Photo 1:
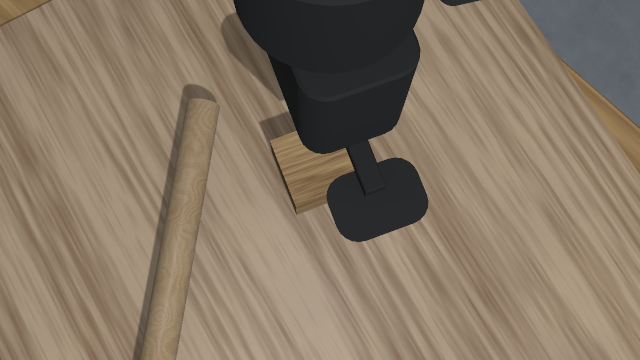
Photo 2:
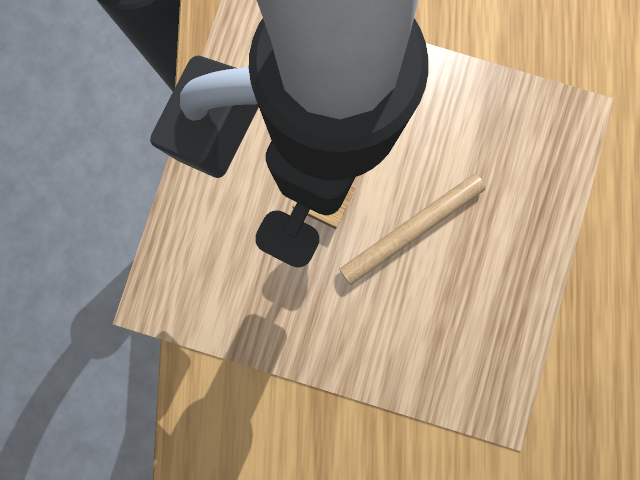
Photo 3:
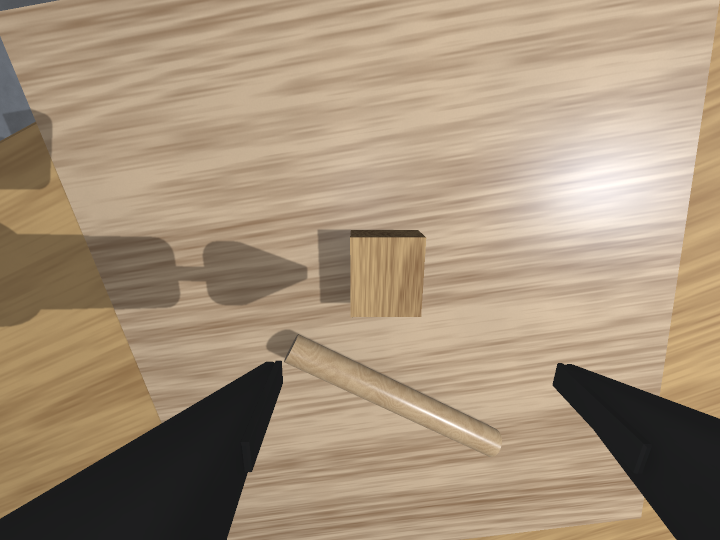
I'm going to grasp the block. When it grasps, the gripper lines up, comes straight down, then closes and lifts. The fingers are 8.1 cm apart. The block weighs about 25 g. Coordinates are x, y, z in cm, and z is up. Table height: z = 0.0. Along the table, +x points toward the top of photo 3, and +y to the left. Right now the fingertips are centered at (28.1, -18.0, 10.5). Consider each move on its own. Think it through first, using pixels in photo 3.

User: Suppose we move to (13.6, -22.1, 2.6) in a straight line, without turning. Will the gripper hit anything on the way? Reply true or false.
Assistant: Path of the gripper's tip: (419, 372) to (446, 486)
Height above the table: 10.5 cm to 2.6 cm
Nothing is in the way.
Answer: false

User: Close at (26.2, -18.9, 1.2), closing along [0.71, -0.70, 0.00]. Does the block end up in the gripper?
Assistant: Open fingertips: (356, 348) and (454, 258)
Their height above the table: 1.2 cm
Way in: clear.
The fingers overlap it by 1.1 cm from their tips.
They meet a corner or a slope.
That's too steep for friction to hold.
Answer: No

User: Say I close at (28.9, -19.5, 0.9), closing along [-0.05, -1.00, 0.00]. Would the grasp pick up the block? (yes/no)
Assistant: Open fingertips: (344, 258) and (483, 264)
Their height above the table: 0.9 cm
Way in: clear.
The fingers overlap it by 1.3 cm from their tips.
Width at the pads: 4.0 cm
Once gripped, the pads press on it about 5° from head-on.
Weight: about 25 g
Center of mass: (385, 272), 0.7 cm horizontally from the middle of where it's gripped
The pads can hold that.
Answer: yes

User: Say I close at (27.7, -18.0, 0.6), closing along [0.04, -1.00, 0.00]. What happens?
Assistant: Open fingertips: (320, 283) and (454, 277)
Their height above the table: 0.6 cm
Way in: clear.
The fingers overlap it by 1.6 cm from their tips.
Width at the pads: 3.9 cm
Once gripped, the pads press on it head-on.
Weight: about 25 g
Center of mass: (385, 272), 0.6 cm horizontally from the middle of where it's gripped
The pads can hold that.
Answer: It's held firmly, and lifts cleanly.

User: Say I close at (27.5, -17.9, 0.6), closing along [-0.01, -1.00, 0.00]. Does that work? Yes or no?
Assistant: Open fingertips: (318, 282) and (452, 282)
Their height above the table: 0.6 cm
Way in: clear.
The fingers overlap it by 1.6 cm from their tips.
Width at the pads: 3.9 cm
Once gripped, the pads press on it head-on.
Weight: about 25 g
Center of mass: (385, 272), 0.8 cm horizontally from the middle of where it's gripped
The pads can hold that.
Answer: Yes
